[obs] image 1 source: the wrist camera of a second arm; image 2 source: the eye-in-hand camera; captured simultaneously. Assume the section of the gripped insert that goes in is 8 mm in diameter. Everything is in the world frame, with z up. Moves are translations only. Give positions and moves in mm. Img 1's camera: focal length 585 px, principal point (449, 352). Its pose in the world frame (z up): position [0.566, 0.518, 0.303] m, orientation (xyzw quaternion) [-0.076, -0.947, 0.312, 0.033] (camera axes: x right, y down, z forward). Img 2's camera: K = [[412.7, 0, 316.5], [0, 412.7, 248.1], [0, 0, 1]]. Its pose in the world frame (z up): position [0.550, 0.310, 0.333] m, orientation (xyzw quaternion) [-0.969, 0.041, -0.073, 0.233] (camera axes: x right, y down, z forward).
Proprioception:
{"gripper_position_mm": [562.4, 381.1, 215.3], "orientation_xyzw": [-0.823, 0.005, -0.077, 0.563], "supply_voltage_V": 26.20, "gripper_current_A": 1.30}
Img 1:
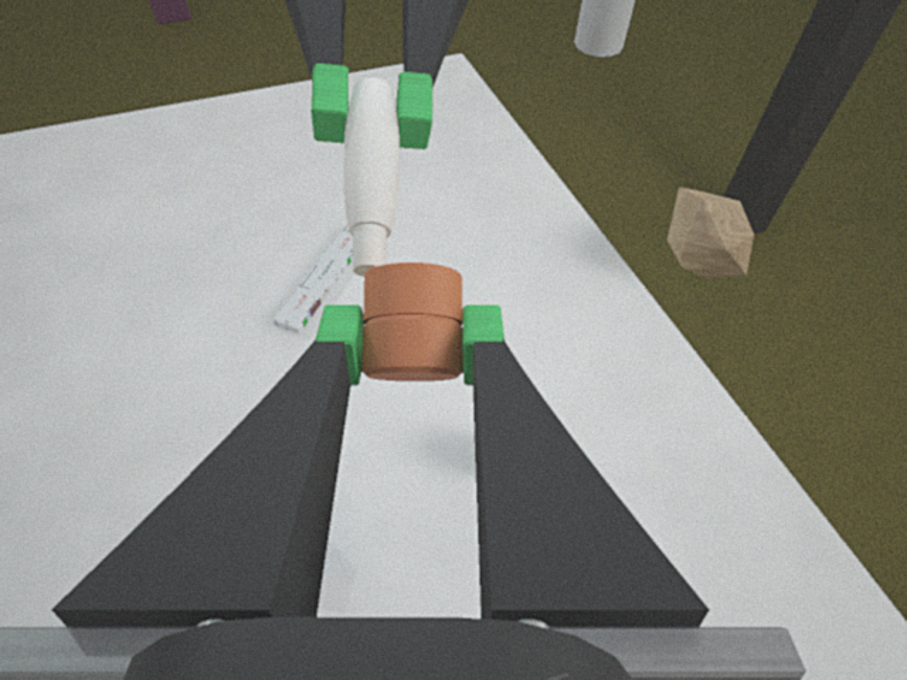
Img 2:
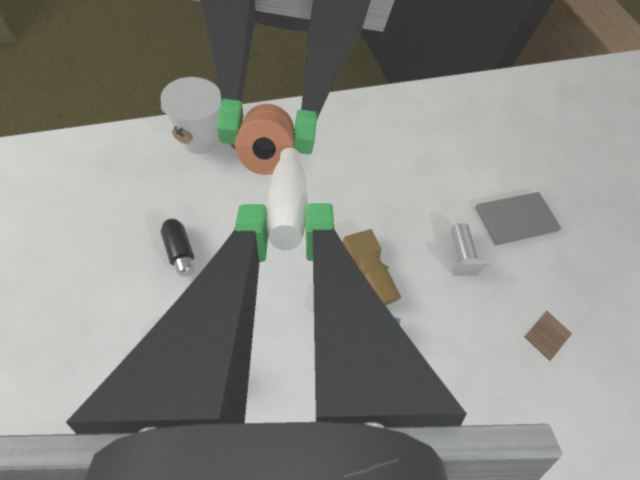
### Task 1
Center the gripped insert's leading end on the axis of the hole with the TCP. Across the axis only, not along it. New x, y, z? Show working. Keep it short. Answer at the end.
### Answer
Now at [562.4, 381.1, 215.3]
Move by [-10.4, 2.3, 1.2]
x: 562.4 - 10.4 = 552.0
y: 381.1 + 2.3 = 383.4
z: 215.3 + 1.2 = 216.5
Final answer: [552.0, 383.4, 216.5]
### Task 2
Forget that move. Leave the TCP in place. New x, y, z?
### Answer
[562.4, 381.1, 215.3]
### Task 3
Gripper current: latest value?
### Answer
1.30 A
